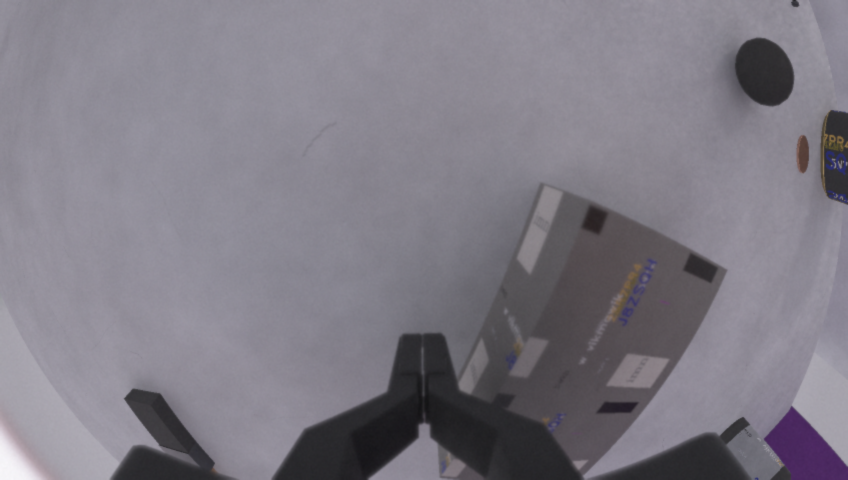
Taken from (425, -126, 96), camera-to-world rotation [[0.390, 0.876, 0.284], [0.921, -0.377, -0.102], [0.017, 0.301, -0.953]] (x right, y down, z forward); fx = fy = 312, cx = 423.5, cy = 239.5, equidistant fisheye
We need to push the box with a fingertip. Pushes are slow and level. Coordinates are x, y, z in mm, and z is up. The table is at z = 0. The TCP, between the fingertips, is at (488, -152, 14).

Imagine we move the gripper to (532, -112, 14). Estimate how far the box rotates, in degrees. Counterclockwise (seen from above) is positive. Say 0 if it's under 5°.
31

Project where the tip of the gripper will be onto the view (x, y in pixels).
(554, 397)

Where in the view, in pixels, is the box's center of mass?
(575, 365)

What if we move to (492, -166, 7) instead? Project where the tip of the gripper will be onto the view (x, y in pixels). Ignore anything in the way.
(390, 367)

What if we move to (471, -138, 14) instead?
(442, 307)

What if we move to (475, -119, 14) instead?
(506, 293)

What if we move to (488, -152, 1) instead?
(422, 338)
